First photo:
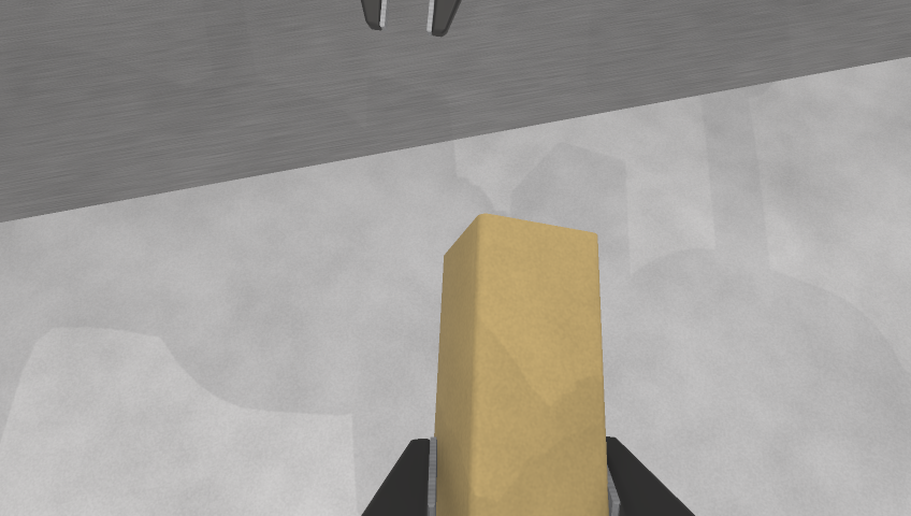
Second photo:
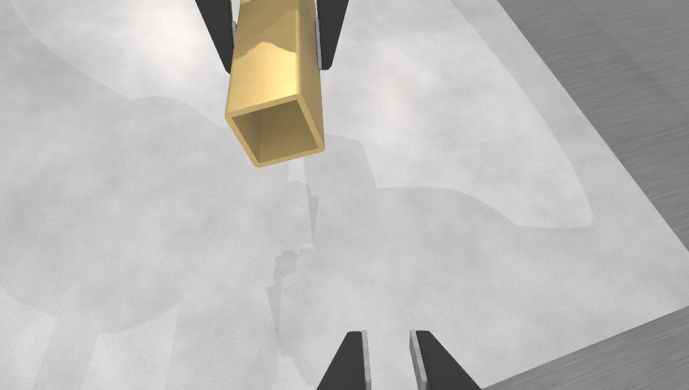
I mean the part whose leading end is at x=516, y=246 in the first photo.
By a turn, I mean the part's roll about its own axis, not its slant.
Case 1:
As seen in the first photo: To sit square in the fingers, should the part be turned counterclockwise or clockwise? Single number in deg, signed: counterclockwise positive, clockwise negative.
17
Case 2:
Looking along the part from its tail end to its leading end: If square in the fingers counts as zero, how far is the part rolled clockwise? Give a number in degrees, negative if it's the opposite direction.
17
